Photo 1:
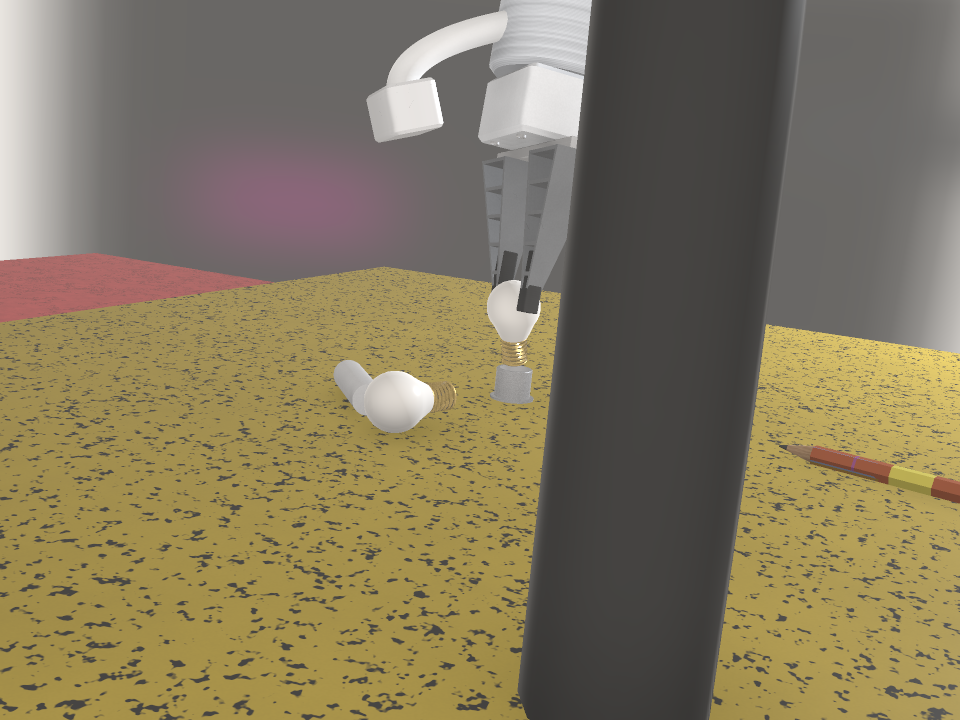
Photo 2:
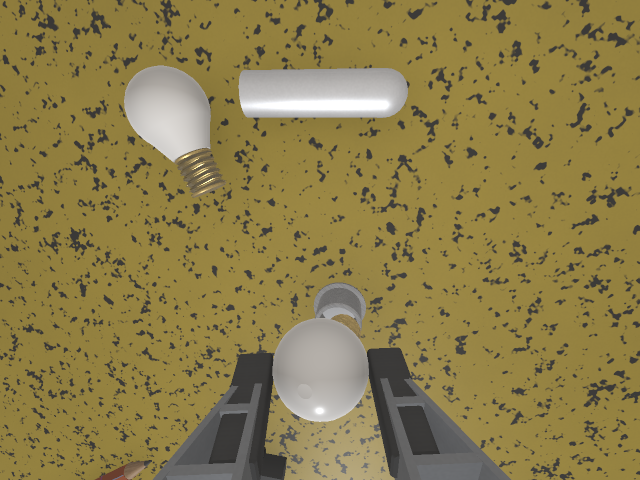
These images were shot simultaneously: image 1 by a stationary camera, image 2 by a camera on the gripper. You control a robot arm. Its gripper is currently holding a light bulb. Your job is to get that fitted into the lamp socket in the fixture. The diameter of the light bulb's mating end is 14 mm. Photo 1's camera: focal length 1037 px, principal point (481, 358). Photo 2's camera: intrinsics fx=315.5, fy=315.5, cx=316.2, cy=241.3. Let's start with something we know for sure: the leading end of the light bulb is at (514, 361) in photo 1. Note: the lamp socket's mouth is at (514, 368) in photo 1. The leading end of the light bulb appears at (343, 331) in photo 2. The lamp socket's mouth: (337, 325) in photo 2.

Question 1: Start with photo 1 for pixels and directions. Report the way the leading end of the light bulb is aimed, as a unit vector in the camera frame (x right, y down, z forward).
[0.03, 0.90, 0.43]
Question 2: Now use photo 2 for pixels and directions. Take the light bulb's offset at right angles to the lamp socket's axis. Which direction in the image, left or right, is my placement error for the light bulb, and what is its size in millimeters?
Right, 2 mm
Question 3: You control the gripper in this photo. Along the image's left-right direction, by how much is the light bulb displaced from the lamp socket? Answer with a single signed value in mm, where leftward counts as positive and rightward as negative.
-2 mm
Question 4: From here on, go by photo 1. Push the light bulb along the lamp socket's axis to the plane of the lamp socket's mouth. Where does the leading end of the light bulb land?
(513, 367)
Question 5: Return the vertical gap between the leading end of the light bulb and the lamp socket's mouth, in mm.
3
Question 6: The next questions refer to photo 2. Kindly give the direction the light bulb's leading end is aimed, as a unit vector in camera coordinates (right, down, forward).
[0.30, -0.07, 0.95]
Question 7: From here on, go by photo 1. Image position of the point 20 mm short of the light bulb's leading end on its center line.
(513, 326)
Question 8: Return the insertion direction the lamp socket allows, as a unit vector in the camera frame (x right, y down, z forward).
[-0.09, 0.97, 0.20]
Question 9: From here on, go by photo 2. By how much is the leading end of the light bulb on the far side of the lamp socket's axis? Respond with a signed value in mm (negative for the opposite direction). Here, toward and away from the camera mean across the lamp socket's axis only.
0
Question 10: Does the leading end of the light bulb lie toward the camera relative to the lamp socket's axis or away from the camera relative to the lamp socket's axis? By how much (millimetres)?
0 mm
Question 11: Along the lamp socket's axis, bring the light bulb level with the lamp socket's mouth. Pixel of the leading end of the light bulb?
(343, 326)
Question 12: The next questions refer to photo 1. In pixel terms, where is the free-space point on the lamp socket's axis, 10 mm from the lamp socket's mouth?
(516, 349)
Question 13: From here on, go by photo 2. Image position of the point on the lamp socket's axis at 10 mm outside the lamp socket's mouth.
(336, 339)
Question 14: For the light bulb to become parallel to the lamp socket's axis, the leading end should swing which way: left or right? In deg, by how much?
11° left
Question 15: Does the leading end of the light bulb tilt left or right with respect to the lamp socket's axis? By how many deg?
11° right
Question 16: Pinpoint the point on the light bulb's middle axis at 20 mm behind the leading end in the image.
(330, 352)
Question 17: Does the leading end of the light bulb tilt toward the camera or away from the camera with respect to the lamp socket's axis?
away
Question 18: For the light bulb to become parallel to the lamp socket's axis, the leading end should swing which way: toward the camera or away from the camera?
toward
